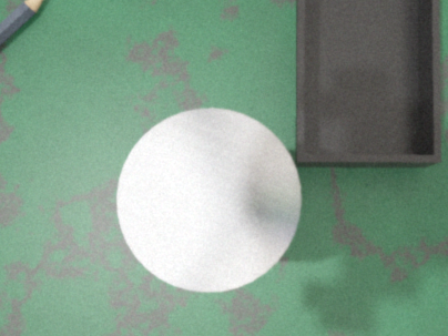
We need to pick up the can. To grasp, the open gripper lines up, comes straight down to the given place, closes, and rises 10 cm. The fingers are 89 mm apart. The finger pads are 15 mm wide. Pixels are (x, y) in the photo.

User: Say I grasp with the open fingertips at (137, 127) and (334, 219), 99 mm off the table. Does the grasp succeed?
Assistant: Yes
